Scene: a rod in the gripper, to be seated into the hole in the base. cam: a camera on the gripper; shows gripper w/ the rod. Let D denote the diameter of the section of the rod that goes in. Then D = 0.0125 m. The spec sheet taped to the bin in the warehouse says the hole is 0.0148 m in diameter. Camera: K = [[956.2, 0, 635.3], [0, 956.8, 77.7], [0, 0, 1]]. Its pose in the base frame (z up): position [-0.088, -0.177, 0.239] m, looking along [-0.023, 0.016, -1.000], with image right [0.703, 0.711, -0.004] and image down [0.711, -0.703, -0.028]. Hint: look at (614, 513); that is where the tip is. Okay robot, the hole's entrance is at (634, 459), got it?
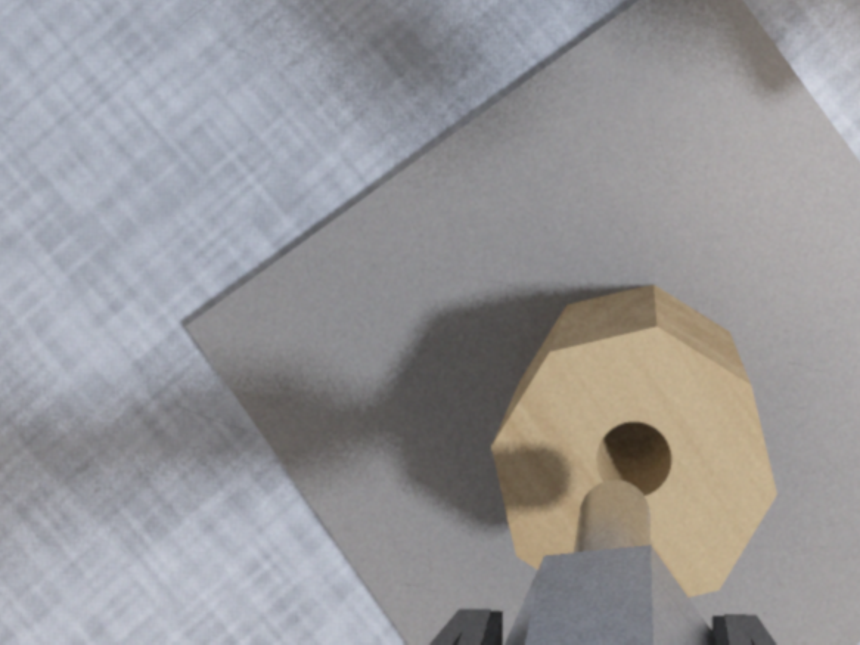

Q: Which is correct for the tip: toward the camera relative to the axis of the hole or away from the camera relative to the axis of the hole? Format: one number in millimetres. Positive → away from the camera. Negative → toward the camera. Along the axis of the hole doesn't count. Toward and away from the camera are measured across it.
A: 2.5
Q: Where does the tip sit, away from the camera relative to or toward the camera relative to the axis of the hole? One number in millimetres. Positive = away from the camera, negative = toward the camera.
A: 2.5
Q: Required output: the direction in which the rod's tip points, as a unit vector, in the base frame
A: [0.00, 0.00, -1.00]
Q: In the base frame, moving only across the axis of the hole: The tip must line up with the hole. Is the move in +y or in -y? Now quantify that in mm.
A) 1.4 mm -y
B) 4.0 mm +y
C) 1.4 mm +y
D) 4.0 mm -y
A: B
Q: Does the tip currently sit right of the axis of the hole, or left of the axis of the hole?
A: Left
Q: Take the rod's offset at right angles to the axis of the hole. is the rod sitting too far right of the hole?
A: no
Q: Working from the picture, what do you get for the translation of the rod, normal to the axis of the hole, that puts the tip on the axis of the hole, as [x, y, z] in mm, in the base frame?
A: [0.6, 4.0, 0.0]
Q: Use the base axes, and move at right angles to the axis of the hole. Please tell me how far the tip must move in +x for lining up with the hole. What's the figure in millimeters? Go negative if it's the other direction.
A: 0.6
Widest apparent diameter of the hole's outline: 77 px
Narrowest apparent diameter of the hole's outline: 75 px
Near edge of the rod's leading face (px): (615, 483)
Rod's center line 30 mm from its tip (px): (609, 602)
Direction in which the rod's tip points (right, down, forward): [0.00, 0.03, 1.00]
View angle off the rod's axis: 23 degrees
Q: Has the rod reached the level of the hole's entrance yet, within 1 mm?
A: No
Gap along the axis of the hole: 19.3 mm
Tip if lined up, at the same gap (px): (633, 500)
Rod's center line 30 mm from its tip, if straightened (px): (609, 602)
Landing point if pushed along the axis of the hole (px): (617, 471)
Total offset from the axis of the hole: 4.0 mm
